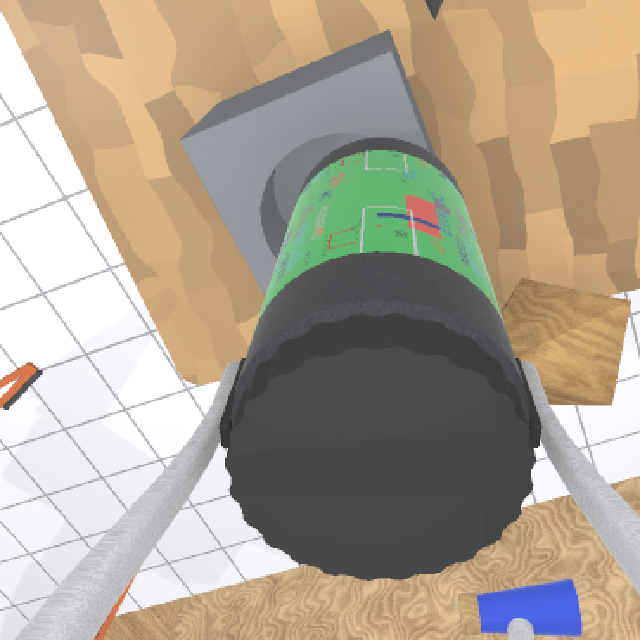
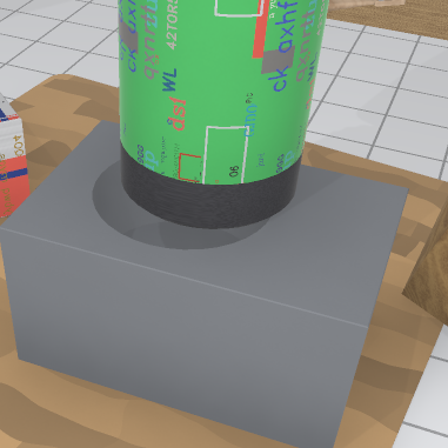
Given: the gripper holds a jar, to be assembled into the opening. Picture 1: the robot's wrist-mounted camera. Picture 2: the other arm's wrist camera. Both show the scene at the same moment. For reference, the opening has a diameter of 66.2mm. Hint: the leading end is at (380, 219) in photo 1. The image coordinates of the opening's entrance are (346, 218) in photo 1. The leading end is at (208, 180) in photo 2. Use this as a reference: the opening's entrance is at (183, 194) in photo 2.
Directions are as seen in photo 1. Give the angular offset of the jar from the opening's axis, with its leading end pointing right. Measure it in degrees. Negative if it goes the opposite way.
0.0
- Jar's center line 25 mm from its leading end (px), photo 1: (380, 246)
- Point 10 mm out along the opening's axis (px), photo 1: (345, 228)
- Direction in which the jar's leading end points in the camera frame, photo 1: [0.00, -0.47, 0.88]
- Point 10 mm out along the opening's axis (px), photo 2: (185, 170)
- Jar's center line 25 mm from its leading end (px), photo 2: (213, 118)
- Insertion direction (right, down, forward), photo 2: [-0.03, 0.72, 0.70]
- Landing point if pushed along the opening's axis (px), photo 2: (208, 181)
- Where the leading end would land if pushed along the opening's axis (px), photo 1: (380, 219)
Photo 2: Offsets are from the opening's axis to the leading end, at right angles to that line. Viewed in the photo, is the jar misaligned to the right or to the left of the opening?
Right
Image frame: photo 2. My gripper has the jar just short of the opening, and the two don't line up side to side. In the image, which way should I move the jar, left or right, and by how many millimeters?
Left, 8.6 mm
